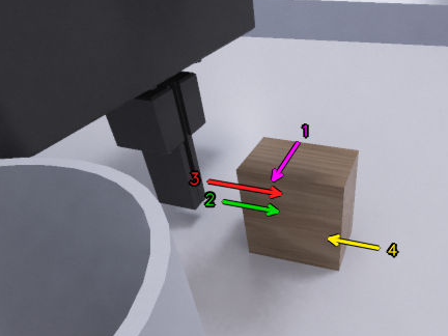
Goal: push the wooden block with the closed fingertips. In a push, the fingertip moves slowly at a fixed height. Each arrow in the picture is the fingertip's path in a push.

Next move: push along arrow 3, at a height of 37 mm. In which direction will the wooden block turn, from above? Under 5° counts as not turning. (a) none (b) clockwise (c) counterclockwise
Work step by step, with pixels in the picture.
The push goes from (209, 181) to (279, 193).
In the picture, it goes mostly right.
The center of mass is at (301, 204). Projected to the push's height, it's at (300, 183).
The push's line passes below the center of mass.
Pushing right, below the center of mass, turns it counterclockwise.
Answer: c
